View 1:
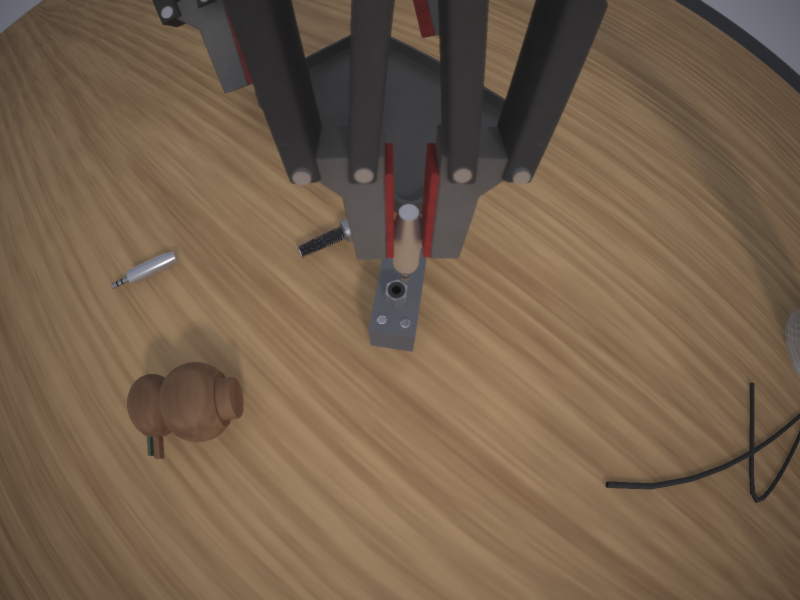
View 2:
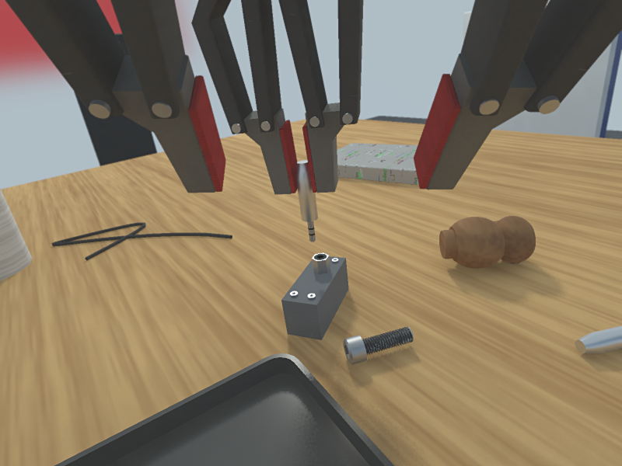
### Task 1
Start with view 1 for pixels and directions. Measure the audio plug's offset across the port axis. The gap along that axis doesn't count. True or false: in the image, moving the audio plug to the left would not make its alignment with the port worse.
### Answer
True

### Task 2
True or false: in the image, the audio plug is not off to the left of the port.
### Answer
True
